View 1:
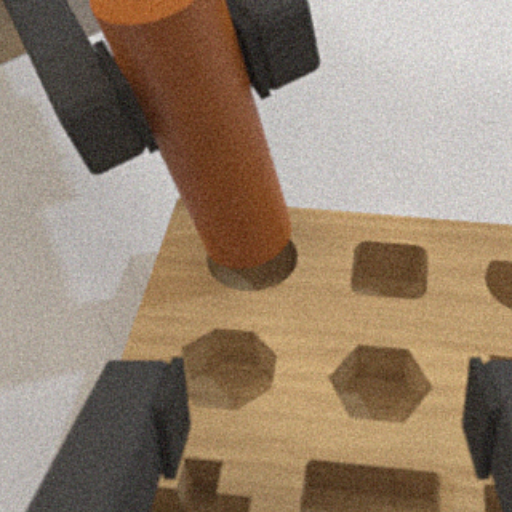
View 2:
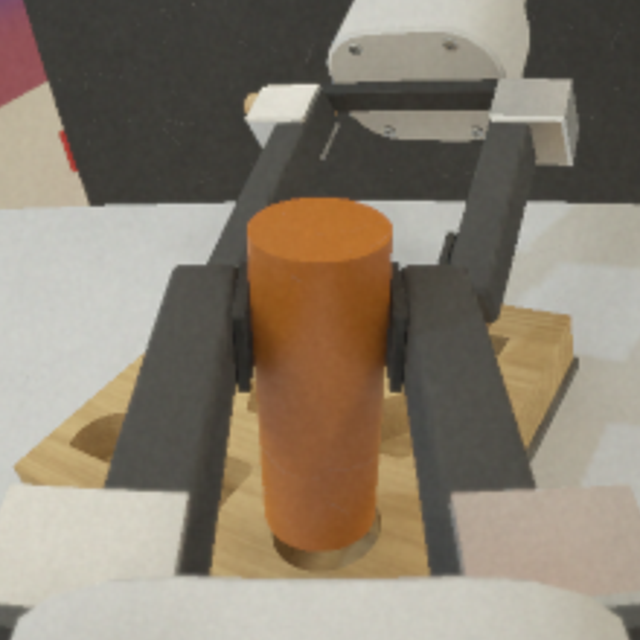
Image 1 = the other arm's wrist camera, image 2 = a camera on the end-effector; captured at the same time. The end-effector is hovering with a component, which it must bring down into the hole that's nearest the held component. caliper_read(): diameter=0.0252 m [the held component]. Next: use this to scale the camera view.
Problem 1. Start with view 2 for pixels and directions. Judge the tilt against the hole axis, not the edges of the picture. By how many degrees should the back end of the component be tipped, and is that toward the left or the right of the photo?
11°, toward the left.
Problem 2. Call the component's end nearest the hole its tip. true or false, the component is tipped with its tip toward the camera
false
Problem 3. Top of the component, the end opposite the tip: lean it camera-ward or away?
Away
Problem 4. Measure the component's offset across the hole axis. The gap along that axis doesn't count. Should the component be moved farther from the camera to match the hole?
Yes
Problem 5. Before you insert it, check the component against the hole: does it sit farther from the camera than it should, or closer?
Closer
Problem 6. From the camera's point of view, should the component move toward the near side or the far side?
Toward the far side.
